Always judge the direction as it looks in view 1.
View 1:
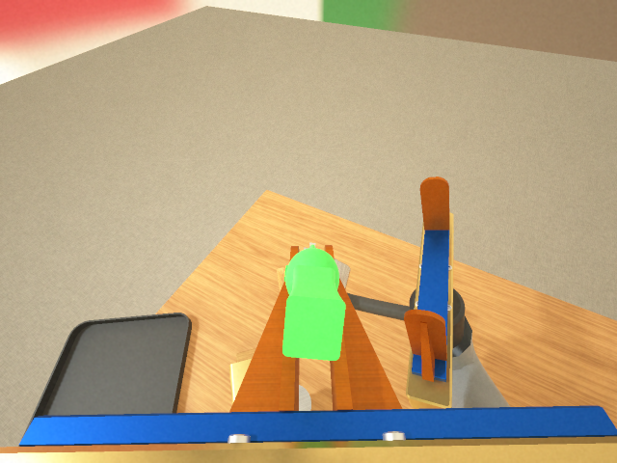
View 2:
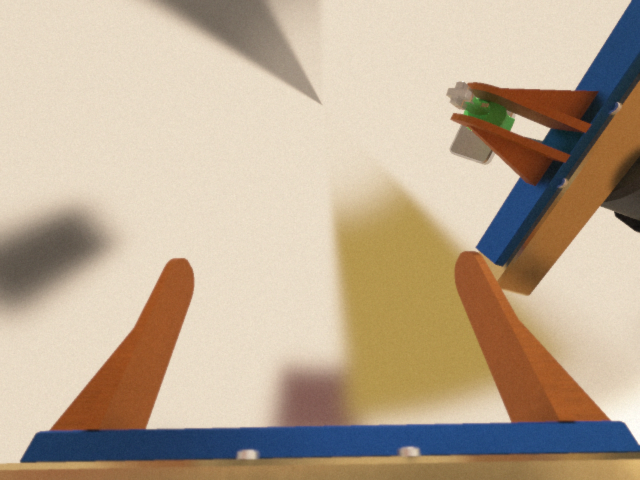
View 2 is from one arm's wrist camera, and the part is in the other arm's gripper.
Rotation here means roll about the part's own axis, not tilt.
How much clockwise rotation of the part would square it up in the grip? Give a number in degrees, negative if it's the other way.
-7

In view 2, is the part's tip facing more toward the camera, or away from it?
Toward
